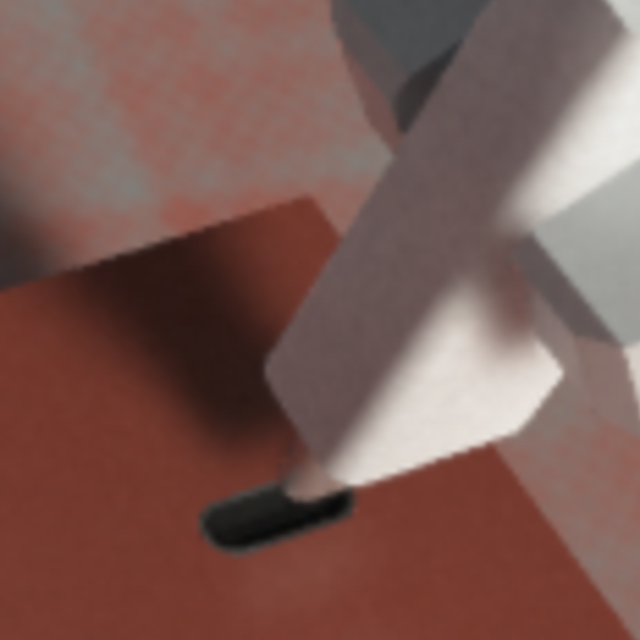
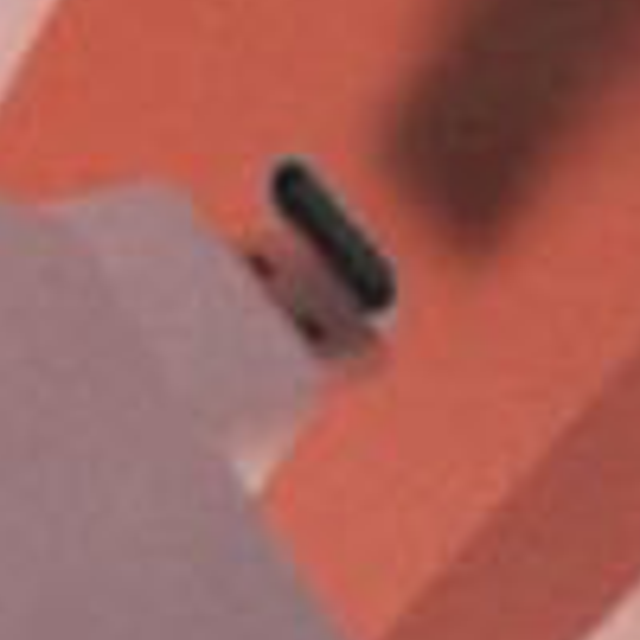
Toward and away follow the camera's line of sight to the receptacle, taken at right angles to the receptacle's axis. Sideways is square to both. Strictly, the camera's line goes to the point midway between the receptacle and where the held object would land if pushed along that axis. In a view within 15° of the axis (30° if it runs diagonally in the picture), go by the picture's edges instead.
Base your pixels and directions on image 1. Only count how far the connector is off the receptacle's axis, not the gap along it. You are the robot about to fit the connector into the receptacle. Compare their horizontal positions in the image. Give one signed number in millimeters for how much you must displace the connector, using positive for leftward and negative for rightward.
+1.9 mm

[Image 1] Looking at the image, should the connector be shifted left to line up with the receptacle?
Yes

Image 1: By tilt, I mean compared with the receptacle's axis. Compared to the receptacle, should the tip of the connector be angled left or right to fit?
Right.

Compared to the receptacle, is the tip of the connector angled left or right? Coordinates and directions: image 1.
Left.

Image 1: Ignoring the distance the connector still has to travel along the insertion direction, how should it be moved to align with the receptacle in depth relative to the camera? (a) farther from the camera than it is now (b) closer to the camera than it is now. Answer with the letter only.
b

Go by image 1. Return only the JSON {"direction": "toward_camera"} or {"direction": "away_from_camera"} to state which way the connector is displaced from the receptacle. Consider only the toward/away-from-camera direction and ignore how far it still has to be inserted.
{"direction": "away_from_camera"}

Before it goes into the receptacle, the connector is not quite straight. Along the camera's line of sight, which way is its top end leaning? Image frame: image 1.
Toward the camera
